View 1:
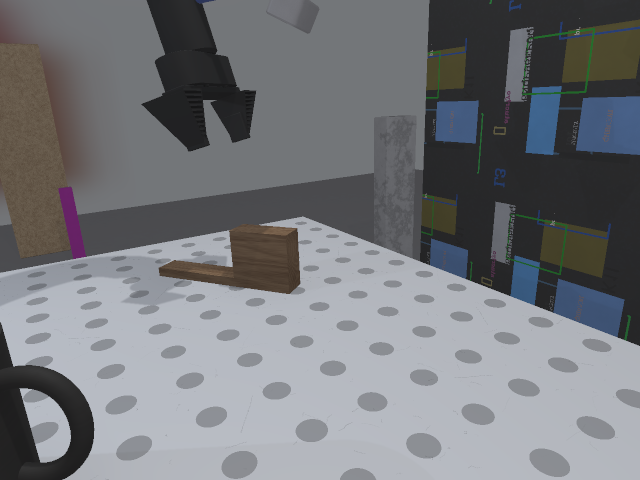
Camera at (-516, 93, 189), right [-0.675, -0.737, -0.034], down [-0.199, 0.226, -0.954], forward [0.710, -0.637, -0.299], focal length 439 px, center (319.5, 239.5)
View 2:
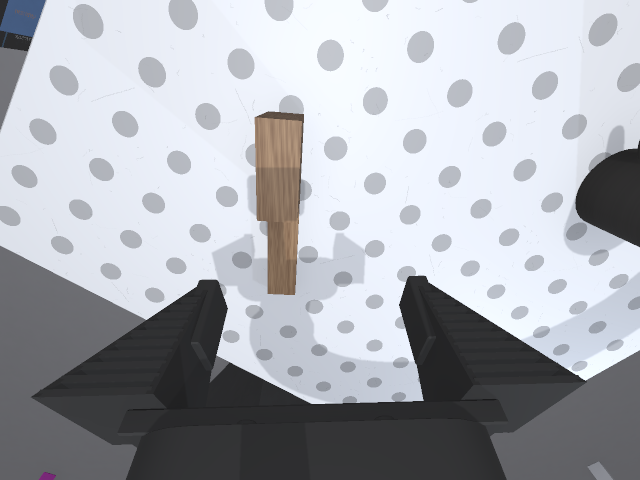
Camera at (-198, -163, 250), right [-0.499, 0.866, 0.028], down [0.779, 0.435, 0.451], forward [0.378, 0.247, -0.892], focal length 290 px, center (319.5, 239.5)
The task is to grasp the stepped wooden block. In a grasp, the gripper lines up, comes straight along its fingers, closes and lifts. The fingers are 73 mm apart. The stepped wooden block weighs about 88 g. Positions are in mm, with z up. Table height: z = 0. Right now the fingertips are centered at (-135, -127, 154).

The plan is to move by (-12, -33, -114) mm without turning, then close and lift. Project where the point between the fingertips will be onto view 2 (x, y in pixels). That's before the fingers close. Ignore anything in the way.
(280, 165)

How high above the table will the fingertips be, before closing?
40 mm

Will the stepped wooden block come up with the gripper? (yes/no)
yes
